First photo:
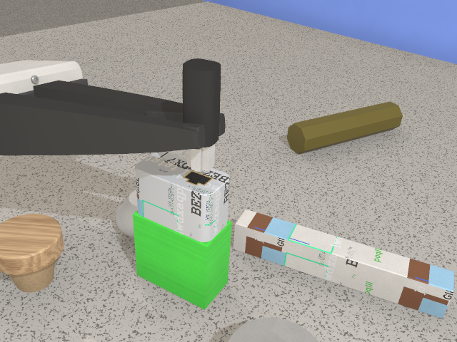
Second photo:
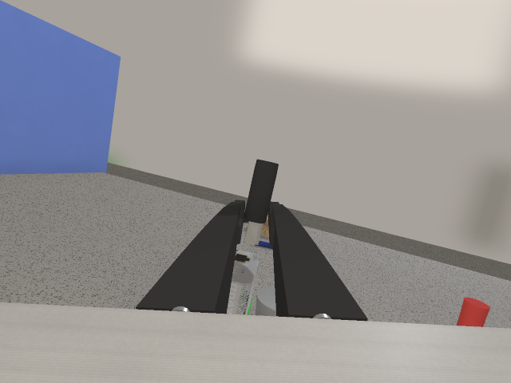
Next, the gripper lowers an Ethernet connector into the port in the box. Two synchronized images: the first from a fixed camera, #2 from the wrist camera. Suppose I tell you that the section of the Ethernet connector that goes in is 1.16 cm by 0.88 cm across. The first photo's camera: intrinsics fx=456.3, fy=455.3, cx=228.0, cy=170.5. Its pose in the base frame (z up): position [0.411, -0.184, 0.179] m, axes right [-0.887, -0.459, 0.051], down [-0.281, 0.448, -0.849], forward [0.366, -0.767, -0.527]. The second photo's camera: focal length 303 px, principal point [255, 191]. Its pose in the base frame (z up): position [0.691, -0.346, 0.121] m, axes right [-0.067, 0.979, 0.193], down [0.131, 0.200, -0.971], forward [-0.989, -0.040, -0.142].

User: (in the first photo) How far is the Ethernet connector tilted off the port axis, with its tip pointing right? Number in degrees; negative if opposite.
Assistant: 1
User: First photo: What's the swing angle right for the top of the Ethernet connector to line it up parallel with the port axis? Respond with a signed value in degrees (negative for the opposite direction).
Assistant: 1
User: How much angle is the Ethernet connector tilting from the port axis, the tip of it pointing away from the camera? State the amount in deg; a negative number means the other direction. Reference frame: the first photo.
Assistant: 1
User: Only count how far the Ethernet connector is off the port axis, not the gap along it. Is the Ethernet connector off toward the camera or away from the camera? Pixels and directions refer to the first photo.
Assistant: toward the camera
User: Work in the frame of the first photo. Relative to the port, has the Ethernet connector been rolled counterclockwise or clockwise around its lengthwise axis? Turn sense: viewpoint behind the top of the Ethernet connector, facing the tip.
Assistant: Counterclockwise
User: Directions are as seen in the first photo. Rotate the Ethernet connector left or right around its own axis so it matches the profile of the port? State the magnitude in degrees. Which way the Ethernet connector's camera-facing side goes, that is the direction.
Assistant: Left, 7°
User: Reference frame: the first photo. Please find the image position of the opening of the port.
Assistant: [197, 177]
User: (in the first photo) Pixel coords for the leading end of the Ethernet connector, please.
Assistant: [200, 166]
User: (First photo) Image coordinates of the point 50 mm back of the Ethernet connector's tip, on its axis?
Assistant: [201, 68]
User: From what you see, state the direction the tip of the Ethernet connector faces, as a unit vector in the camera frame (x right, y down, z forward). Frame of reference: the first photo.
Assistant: [-0.04, 0.84, 0.54]
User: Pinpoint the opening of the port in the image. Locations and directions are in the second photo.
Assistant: [240, 257]
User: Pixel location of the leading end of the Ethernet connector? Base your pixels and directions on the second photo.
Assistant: [249, 242]
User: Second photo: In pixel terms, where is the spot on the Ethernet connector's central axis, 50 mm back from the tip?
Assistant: [266, 164]
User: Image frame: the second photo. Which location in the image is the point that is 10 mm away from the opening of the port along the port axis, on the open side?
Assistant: [243, 242]
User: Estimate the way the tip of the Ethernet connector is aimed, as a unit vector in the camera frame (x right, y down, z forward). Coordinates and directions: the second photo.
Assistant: [-0.21, 0.97, 0.14]
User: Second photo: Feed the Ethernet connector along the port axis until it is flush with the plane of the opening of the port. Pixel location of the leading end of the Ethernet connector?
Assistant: [246, 257]
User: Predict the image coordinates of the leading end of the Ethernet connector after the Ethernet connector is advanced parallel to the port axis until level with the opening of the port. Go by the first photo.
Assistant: [200, 183]
